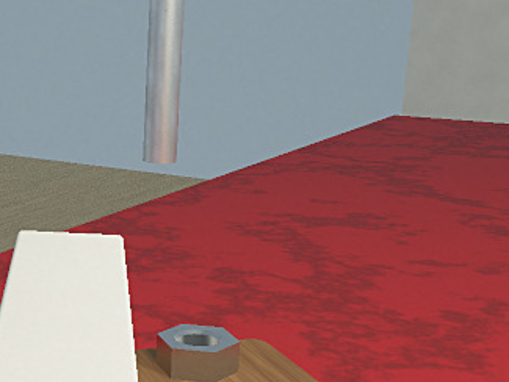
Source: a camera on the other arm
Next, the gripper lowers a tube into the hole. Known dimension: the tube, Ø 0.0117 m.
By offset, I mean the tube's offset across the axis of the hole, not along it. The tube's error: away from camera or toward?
Away from the camera.
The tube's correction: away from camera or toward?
Toward the camera.
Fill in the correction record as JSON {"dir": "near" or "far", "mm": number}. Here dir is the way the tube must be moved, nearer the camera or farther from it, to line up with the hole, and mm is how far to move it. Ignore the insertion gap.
{"dir": "near", "mm": 29.8}
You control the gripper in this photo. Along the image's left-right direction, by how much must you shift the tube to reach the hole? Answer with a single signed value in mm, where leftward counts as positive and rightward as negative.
-15.6 mm
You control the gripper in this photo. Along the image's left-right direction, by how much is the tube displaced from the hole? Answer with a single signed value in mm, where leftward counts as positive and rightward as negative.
+15.6 mm
